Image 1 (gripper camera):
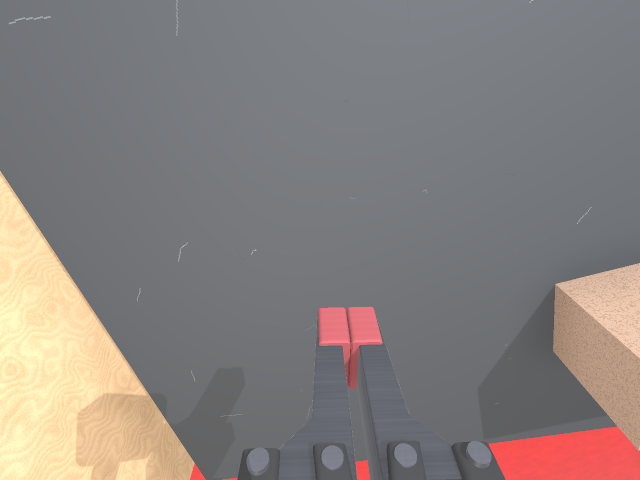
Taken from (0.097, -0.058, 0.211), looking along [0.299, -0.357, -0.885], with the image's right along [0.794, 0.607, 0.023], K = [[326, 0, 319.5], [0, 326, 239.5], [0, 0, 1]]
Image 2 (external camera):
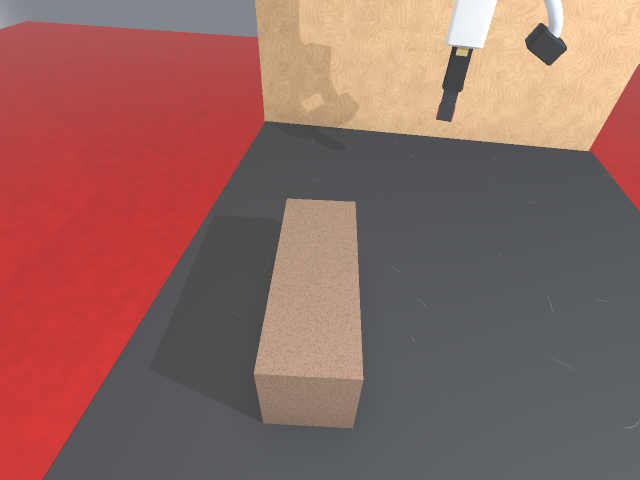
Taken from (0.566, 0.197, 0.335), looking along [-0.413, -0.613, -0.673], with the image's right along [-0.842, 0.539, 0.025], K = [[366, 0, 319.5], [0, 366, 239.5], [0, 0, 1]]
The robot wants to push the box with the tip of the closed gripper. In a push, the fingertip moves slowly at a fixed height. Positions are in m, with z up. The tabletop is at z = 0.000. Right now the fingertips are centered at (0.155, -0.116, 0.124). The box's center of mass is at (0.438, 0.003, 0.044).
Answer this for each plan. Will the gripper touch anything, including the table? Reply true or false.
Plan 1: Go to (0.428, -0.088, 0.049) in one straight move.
true
